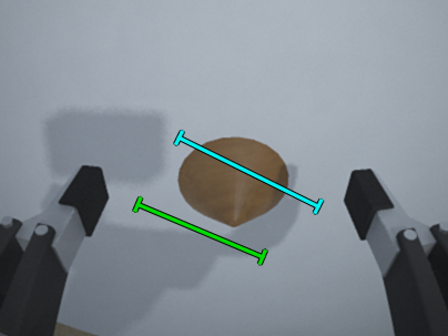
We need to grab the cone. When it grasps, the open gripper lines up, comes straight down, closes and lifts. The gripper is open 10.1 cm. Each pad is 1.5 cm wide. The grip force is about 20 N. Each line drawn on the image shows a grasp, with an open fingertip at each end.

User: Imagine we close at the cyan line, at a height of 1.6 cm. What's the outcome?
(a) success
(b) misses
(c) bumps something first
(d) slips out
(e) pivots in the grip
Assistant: d
